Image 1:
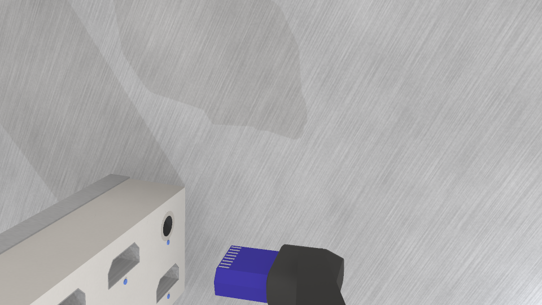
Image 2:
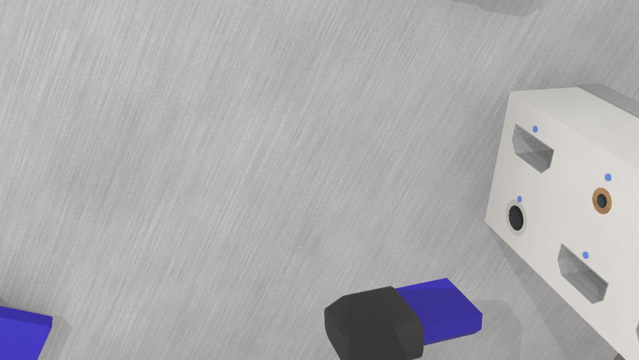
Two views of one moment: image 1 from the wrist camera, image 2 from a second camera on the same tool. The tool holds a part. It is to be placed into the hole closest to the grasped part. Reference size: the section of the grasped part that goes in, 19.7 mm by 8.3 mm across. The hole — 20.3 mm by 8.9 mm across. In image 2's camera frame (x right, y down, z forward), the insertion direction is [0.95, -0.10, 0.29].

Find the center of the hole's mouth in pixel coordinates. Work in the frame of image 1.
(124,263)
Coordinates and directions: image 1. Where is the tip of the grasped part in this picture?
(224,266)
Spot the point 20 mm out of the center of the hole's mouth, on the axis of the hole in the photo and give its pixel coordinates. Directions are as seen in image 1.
(176,273)
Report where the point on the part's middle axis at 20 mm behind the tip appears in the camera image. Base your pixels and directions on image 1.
(283,274)
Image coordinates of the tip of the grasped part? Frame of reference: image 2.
(463,307)
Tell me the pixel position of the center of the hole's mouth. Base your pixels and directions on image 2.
(580,275)
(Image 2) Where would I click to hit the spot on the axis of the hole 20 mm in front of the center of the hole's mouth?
(521,285)
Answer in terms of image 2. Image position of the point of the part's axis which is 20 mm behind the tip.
(398,321)
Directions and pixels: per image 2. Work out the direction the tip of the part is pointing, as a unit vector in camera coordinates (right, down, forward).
[0.95, -0.15, 0.26]
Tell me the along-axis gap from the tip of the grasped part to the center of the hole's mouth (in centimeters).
3.7 cm
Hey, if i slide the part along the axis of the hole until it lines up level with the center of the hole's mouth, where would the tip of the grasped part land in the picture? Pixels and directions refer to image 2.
(573,288)
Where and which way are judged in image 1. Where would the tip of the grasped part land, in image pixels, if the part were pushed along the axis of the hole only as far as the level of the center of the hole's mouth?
(125,248)
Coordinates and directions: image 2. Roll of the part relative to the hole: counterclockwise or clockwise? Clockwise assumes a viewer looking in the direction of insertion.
Counterclockwise
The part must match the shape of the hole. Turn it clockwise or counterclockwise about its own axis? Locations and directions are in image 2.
Clockwise
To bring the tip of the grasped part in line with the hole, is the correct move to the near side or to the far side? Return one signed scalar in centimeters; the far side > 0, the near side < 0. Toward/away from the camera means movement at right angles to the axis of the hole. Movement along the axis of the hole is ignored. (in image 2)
-0.4
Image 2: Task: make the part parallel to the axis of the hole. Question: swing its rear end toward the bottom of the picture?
No
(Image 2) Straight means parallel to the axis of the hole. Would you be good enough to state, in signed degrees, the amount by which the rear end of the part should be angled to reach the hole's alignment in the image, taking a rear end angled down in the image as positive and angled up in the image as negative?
-3°
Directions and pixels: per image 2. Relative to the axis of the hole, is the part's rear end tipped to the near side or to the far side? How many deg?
Far side, 2 deg
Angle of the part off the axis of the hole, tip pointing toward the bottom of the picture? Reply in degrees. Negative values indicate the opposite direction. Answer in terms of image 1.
+3
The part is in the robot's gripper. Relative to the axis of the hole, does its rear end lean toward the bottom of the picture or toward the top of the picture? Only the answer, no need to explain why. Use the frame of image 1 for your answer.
Up
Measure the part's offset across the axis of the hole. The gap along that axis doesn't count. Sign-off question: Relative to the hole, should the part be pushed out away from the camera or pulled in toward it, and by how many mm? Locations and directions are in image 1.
Out away from the camera, 2 mm
